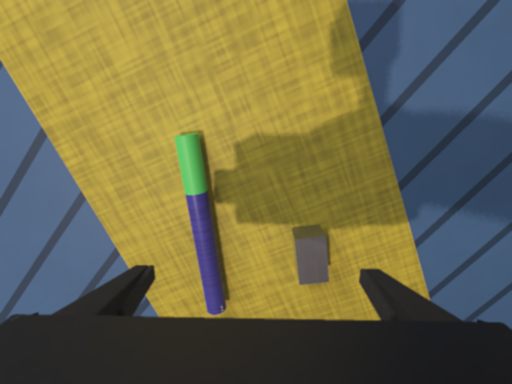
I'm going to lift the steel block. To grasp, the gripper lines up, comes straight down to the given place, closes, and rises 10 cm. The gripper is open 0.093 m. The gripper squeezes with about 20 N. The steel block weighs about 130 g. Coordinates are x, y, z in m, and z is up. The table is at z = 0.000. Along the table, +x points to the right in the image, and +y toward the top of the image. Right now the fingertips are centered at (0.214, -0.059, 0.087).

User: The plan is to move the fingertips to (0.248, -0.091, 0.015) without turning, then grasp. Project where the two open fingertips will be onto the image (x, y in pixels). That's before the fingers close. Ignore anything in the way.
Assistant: (240, 255) and (366, 257)

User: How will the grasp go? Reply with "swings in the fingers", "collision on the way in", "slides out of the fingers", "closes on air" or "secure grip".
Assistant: secure grip

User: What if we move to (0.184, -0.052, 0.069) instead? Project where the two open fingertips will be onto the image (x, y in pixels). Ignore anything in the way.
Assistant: (107, 240) and (289, 243)

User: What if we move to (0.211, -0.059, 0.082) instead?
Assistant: (152, 266) and (349, 269)

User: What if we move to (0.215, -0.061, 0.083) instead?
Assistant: (159, 272) and (357, 275)

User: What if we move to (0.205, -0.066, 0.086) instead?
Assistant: (137, 284) and (337, 288)

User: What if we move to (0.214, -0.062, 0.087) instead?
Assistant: (156, 278) and (358, 281)

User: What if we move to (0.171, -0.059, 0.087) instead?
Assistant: (61, 271) and (263, 274)
